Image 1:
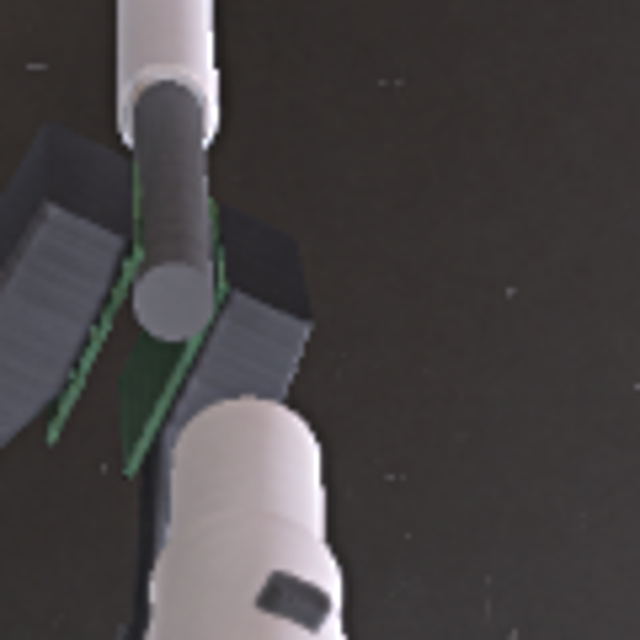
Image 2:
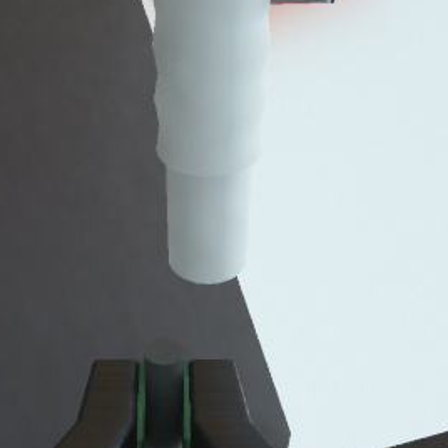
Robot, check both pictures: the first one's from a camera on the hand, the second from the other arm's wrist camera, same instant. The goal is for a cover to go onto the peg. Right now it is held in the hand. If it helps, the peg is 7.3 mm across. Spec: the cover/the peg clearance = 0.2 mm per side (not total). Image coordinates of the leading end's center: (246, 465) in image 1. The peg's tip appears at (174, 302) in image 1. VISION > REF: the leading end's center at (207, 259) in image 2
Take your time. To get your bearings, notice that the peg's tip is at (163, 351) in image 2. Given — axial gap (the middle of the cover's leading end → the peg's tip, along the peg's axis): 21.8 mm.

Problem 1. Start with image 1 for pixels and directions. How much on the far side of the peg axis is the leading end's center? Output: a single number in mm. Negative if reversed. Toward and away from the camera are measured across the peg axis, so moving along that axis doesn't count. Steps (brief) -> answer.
Image 1: leading end at (246, 465), peg at (174, 302)
Image 2: leading end at (207, 259), peg at (163, 351)
Let g be the gap along the axis, d the offset away from image 1's camera, and s the offset to the right in image 1
s ≈ 5.5 mm
In image 1 it looks 13.3 mm out along the axis: 0.42 g + 0.91 d - 0.02 s = 13.3
In image 2 it looks 14.8 mm out along the axis: 0.72 g - 0.6 d + 0.34 s = 14.8
Solving: g = 21.8 mm, d = 4.7 mm
Answer: 4.7
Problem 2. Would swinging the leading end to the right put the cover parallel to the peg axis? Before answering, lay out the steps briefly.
Leading end at (246, 465)
20 mm back along its center line: (245, 591)
If it were straight, that would be at (255, 588)
The difference has a component of 10.0 px to the left
At about 12.55 px/mm, that's 10.0 / 12.55 = 0.8 mm
Its rear end leans asin(0.8 / 20) = 2° that way, so its leading end points to the right
Answer: no
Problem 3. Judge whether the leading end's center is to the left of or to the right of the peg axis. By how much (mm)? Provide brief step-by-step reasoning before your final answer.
Leading end at (246, 465), peg at (174, 302)
Gap along the axis ≈ 21.8 mm
Pushed straight on, it lands at (237, 348)
Its miss has a component of 60.8 px to the right
Scale that way ≈ 10.99 px/mm
Offset = 60.8 / 10.99 = 5.5 mm
Answer: 5.5 mm right
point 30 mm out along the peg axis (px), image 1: (179, 465)
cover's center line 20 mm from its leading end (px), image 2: (209, 149)
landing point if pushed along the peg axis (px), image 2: (202, 356)
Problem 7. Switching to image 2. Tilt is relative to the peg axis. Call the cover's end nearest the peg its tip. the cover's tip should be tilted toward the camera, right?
yes
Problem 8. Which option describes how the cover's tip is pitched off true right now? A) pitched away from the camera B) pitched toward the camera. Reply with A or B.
A
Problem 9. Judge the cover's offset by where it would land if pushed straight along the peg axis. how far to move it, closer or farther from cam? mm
farther, 1.2 mm
